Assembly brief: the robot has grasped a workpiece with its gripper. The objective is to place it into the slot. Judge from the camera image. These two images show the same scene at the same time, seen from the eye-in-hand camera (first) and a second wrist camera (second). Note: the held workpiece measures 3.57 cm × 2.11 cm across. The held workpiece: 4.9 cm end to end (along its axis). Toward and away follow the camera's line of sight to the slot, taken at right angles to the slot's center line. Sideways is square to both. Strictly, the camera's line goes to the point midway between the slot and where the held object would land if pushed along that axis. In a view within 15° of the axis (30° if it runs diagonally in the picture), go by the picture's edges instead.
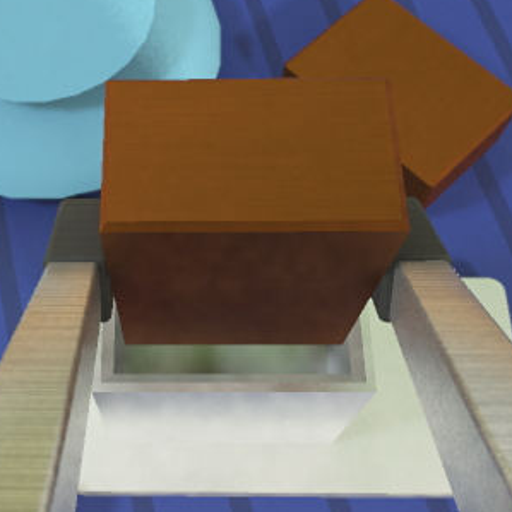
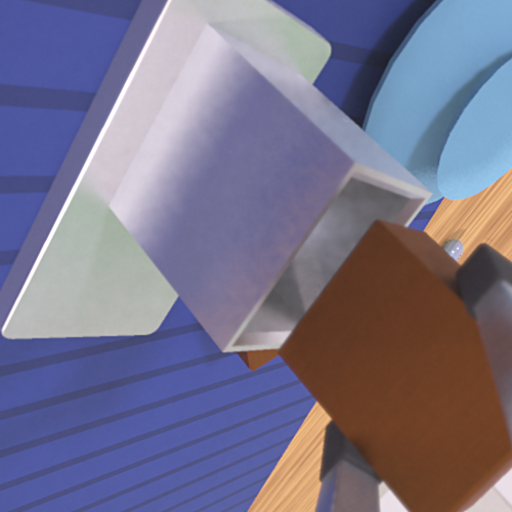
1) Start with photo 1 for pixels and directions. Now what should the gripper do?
It's lined up and straight, so push it straight in.
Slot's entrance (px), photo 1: (230, 297)
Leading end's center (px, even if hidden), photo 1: (230, 286)
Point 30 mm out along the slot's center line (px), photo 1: (239, 230)
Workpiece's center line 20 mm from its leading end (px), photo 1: (237, 241)
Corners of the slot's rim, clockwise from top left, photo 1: (116, 229), (340, 228), (353, 371), (112, 371)
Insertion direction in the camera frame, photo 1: [0.04, 0.44, 0.90]
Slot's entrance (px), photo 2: (332, 269)
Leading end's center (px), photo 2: (350, 288)
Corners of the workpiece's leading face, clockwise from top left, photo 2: (374, 220), (418, 232), (330, 343), (280, 346)
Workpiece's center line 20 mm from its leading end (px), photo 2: (411, 354)
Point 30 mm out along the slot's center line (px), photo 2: (423, 366)
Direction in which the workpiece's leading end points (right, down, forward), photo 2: [-0.62, -0.69, 0.37]
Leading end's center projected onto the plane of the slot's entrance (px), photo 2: (331, 269)
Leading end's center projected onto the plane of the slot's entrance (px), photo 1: (229, 298)
